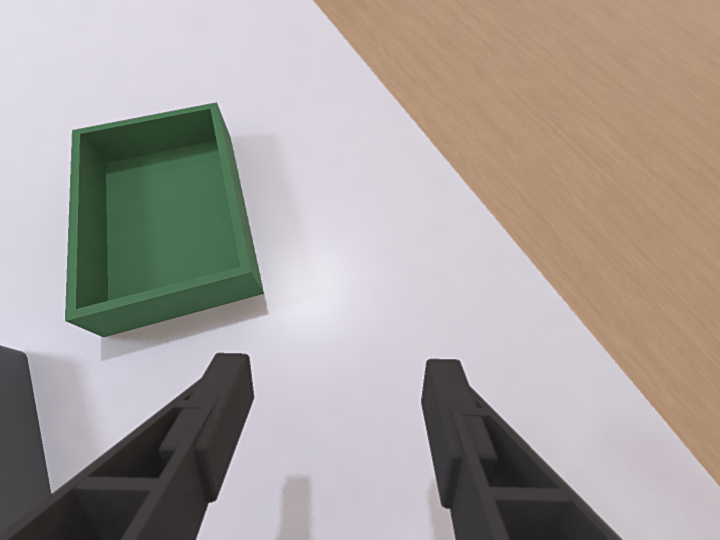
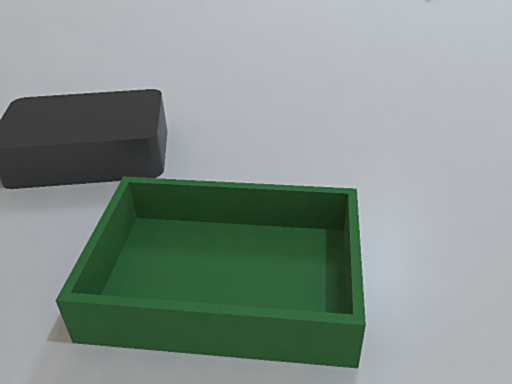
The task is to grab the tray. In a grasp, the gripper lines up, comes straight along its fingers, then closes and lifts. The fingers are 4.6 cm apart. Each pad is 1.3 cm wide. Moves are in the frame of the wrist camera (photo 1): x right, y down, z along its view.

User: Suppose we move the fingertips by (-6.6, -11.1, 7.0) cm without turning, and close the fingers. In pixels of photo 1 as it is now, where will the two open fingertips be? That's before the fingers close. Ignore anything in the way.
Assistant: (155, 92) and (255, 95)

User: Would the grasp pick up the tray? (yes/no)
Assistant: no
